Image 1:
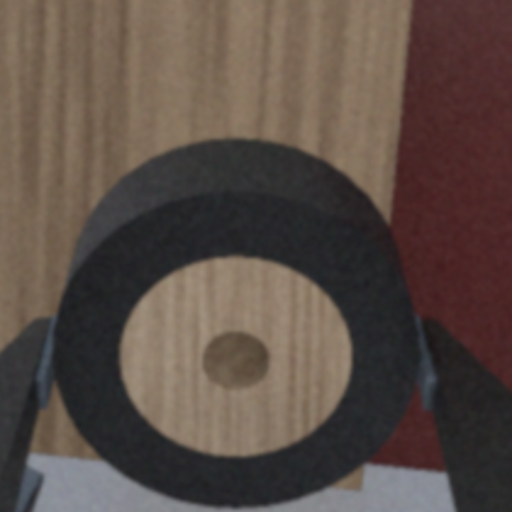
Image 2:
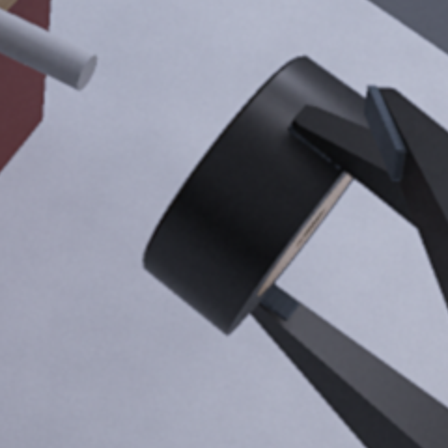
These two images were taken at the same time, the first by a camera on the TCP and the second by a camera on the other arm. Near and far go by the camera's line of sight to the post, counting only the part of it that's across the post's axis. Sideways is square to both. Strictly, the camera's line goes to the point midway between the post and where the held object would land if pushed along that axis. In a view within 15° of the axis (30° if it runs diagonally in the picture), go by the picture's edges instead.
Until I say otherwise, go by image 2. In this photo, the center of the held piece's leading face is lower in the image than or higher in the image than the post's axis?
Lower
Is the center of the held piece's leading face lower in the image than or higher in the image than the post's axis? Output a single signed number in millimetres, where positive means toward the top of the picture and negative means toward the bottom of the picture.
-3.3
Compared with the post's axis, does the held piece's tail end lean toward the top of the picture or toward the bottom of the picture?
Down
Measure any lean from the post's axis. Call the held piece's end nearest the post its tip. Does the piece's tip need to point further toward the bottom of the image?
Yes
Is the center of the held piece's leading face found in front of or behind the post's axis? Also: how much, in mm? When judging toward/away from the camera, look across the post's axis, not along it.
Behind, 8.3 mm
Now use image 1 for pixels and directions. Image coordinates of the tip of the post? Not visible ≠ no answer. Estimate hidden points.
[203, 247]
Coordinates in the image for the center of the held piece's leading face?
[236, 292]
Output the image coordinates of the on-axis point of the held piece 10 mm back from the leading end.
[235, 328]
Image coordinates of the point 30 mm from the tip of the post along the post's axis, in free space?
[168, 313]
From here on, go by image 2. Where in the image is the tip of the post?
[87, 72]
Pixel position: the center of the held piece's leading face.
[223, 160]
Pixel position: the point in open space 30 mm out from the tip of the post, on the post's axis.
[246, 150]
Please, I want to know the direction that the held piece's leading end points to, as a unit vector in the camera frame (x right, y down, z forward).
[-0.76, -0.58, 0.29]
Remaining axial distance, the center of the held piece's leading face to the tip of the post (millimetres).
26.0 mm
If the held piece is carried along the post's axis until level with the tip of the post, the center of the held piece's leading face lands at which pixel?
[91, 96]
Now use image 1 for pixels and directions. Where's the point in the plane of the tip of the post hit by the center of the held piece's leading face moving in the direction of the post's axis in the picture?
[258, 237]
